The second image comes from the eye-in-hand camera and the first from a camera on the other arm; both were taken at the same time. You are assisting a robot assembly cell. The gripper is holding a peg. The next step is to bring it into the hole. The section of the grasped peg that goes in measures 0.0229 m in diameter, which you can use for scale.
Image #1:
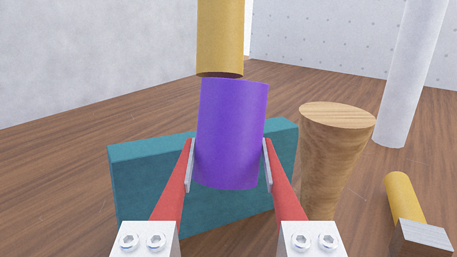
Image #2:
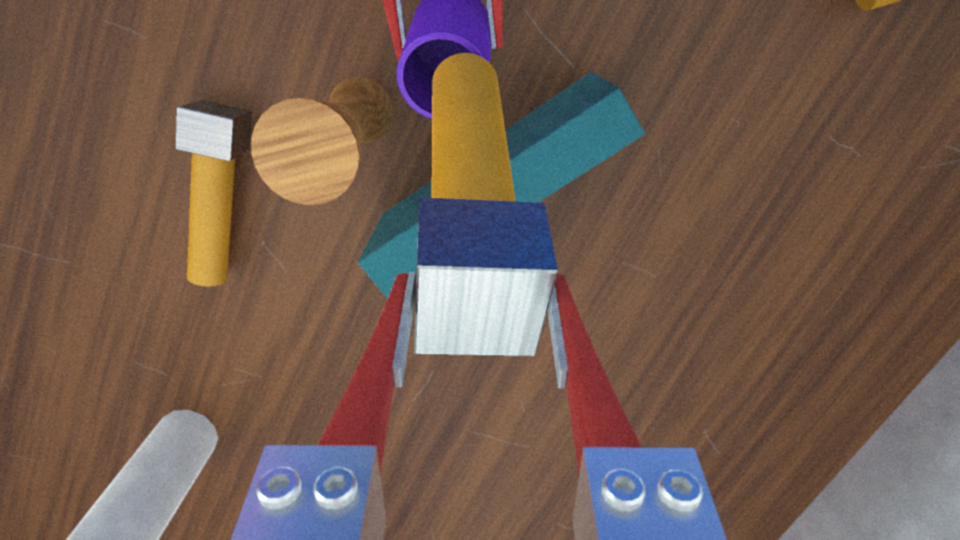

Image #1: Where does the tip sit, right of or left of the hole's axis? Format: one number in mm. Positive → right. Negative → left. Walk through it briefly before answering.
Tip at (219, 75), hole at (235, 81)
Gap along the axis ≈ 1.9 mm
Pushed straight in, it lands at (219, 79)
Its miss has a component of 16.2 px left
Scale that way ≈ 2.08 px/mm
Offset = 16.2 / 2.08 = 7.8 mm
Answer: -7.8
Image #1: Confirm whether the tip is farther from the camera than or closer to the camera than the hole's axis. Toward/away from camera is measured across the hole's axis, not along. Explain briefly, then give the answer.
Image #1: tip at (219, 75), hole at (235, 81)
Image #2: tip at (465, 84), hole at (442, 79)
Let g be the gap along the axis, d the offset away from image #1's camera, and s the offset to the right in image #1
s ≈ -7.8 mm
In image #1 it looks 1.8 mm out along the axis: 1.0 g - 0.06 d = 1.8
In image #2 it looks 0.1 mm out along the axis: 0.42 g + 0.86 d + 0.3 s = 0.1
Solving: g = 1.9 mm, d = 1.9 mm
Answer: farther
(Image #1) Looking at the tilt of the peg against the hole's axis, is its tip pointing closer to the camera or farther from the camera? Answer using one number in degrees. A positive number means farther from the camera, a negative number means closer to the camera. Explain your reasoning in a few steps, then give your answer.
Tip at (219, 75)
30 mm back along its center line: (221, 13)
If it were straight, that would be at (225, 11)
The difference has a component of 1.4 px farther from the camera
At about 0.61 px/mm, that's 1.4 / 0.61 = 2.3 mm
Its back end leans asin(2.3 / 30) = 4° that way, so its tip points closer to the camera
Answer: -4
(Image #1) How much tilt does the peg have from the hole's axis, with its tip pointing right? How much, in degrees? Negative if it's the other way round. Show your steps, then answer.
Tip at (219, 75)
30 mm back along its center line: (221, 13)
If it were straight, that would be at (225, 11)
The difference has a component of 4.9 px left
At about 2.1 px/mm, that's 4.9 / 2.1 = 2.3 mm
Its back end leans asin(2.3 / 30) = 4° that way, so its tip points right
Answer: 4
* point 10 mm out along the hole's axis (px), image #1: (237, 60)
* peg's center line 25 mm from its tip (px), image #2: (467, 123)
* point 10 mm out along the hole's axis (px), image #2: (440, 91)
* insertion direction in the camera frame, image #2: [0.03, -0.66, 0.75]
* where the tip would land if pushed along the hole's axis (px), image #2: (465, 81)
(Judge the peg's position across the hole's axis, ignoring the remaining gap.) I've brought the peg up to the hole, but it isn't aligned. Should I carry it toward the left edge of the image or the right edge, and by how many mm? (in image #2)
The left edge, 8.0 mm
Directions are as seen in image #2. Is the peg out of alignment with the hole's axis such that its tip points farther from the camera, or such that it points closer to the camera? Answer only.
closer
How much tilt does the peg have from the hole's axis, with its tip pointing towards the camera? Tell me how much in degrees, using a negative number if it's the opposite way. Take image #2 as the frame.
3
